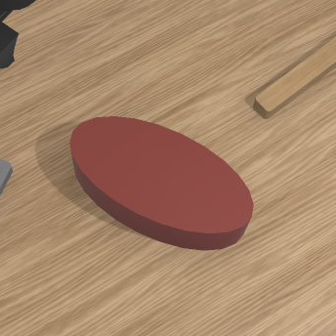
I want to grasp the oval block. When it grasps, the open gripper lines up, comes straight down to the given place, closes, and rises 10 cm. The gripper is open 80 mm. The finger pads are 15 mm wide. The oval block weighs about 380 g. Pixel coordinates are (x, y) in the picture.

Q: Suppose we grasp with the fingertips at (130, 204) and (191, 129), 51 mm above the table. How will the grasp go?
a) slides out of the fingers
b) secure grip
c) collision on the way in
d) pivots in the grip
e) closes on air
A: e
